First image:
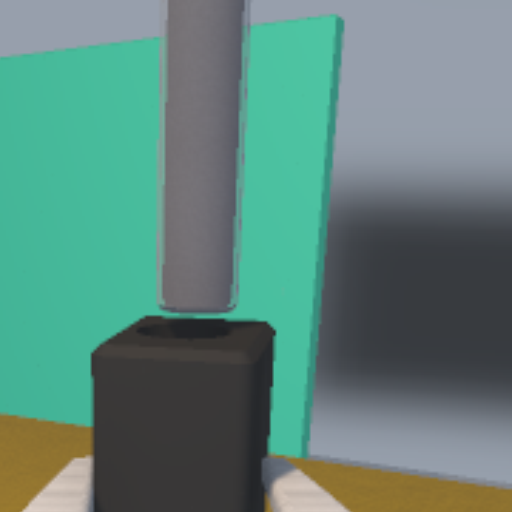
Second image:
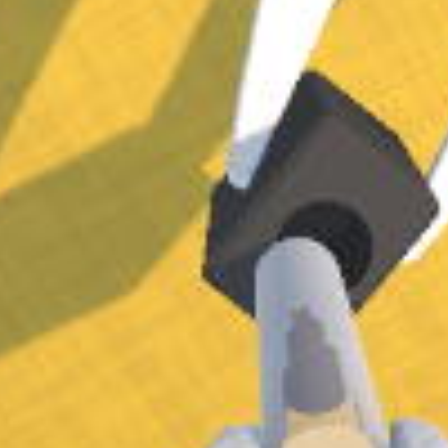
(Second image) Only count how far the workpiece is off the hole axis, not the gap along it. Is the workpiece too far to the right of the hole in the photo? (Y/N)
N
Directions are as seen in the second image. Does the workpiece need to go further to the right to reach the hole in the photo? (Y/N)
Y
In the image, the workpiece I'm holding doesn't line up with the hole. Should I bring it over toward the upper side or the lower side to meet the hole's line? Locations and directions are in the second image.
upper
